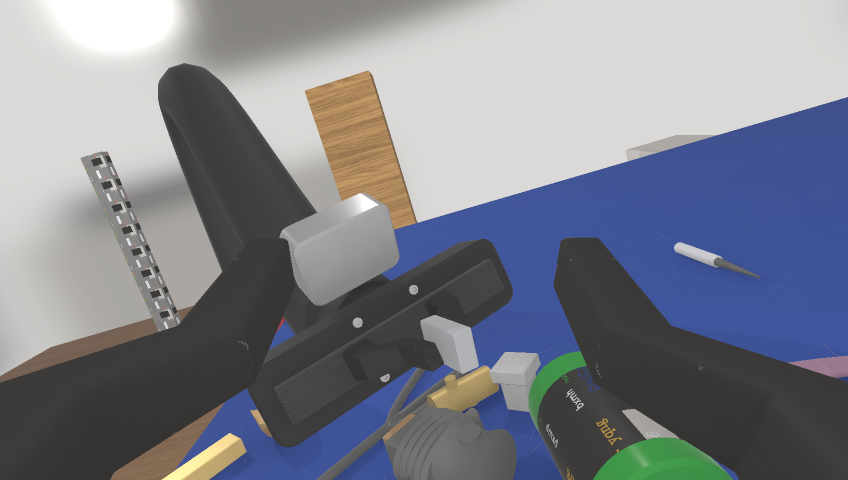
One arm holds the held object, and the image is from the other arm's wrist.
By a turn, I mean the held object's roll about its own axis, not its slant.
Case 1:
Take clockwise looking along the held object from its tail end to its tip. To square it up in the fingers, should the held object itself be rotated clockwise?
yes

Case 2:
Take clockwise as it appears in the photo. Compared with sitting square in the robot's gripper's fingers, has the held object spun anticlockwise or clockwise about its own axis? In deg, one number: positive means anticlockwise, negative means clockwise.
-10.5

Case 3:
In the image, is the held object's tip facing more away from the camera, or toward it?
toward
